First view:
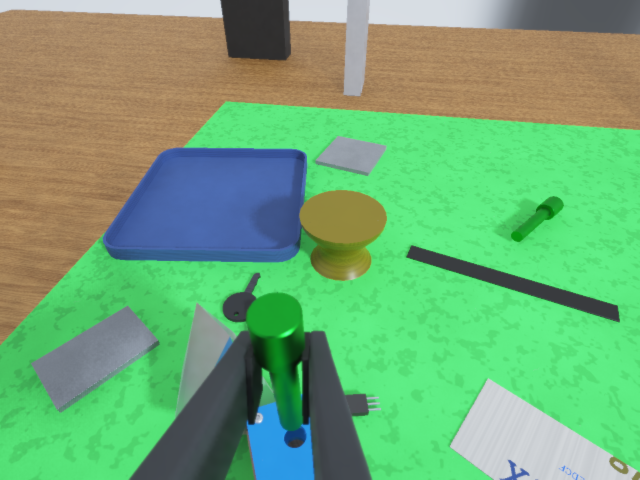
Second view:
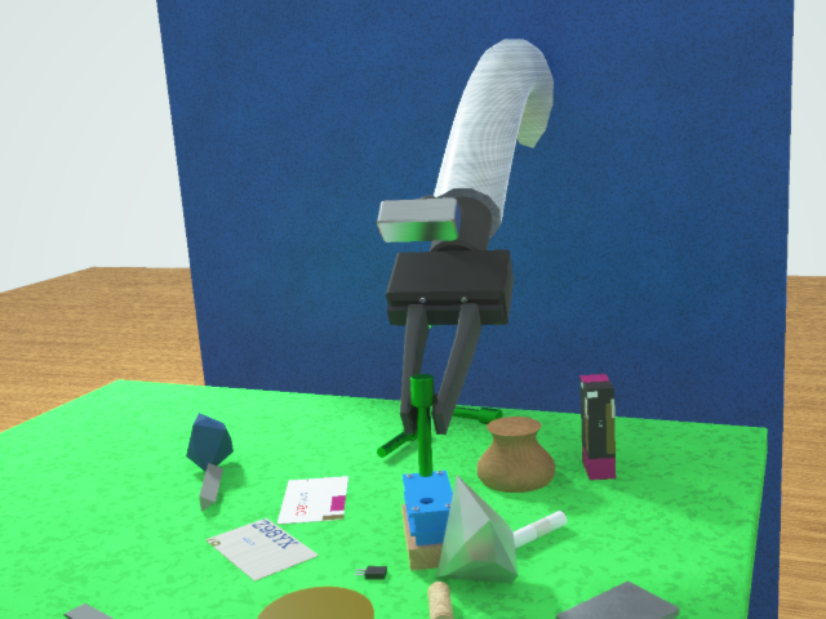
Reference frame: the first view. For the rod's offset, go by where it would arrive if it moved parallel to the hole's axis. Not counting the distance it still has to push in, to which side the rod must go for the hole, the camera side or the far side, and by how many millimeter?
To the far side, 1 mm.

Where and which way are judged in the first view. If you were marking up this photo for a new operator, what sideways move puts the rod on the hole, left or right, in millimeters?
Right, 1 mm

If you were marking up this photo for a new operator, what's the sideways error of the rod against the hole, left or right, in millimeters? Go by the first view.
Left, 1 mm
